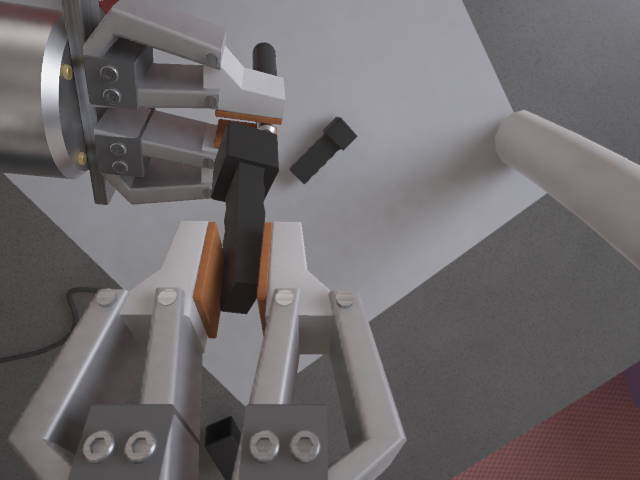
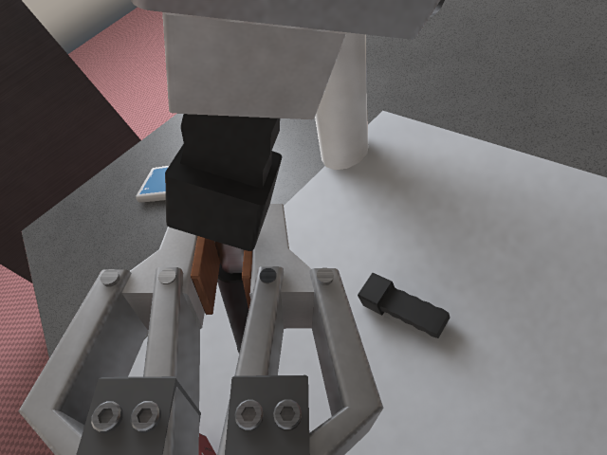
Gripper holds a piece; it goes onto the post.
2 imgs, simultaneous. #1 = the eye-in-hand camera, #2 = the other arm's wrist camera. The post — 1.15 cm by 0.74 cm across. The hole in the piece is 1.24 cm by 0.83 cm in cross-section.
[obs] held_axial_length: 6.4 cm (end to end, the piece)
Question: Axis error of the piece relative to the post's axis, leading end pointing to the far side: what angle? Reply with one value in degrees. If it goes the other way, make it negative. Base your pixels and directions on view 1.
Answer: -13
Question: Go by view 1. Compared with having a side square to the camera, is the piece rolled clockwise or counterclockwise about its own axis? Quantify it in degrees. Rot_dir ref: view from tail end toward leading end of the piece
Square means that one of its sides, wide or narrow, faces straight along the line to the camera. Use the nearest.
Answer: Clockwise, 15°
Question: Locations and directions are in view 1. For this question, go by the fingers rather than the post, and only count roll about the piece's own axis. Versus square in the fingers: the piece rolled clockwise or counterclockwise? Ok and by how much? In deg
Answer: Clockwise, 23°
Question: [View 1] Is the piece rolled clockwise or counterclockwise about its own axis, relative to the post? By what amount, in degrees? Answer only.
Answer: Clockwise, 15°
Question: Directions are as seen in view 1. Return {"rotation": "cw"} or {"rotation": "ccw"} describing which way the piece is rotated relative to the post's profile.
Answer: {"rotation": "cw"}
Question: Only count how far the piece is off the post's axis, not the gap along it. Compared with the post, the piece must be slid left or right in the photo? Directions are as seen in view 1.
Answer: Right
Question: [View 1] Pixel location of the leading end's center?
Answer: (244, 150)
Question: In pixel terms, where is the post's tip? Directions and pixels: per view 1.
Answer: (266, 139)
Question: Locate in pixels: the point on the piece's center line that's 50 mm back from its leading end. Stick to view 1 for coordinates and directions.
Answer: (242, 258)
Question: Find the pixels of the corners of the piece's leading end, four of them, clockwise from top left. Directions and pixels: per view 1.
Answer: (228, 120), (278, 134), (259, 176), (213, 165)
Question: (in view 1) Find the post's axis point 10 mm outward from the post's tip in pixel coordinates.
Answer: (266, 151)
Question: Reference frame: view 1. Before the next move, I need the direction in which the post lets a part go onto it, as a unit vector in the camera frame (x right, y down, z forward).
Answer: [-0.11, -0.63, 0.77]
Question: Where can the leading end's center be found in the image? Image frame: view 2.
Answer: (221, 213)
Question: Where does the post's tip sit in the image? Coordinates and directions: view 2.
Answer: (226, 212)
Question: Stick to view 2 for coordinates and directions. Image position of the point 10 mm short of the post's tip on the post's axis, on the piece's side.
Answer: (221, 189)
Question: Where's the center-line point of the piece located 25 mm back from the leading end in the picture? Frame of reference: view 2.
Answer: (230, 140)
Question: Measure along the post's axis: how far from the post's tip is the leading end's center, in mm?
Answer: 9.5 mm
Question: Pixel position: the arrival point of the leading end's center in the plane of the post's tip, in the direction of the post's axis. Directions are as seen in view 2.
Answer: (225, 234)
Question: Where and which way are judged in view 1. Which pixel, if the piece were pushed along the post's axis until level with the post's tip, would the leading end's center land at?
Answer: (245, 138)
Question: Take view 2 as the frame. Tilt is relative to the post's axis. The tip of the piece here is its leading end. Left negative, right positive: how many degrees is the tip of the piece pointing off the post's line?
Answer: -13°
